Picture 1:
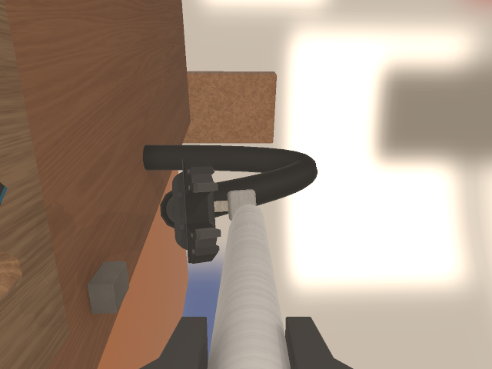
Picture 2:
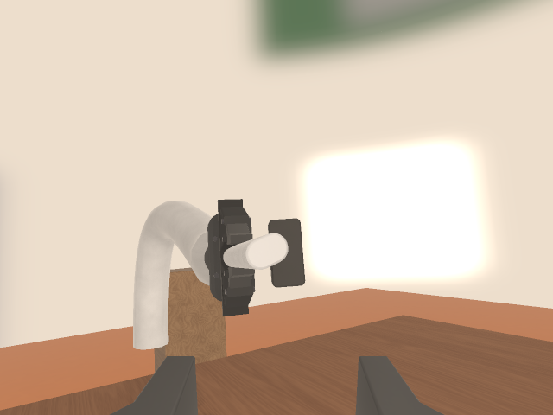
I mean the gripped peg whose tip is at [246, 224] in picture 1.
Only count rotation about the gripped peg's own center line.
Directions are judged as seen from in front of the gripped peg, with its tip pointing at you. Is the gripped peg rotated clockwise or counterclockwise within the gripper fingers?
Counterclockwise
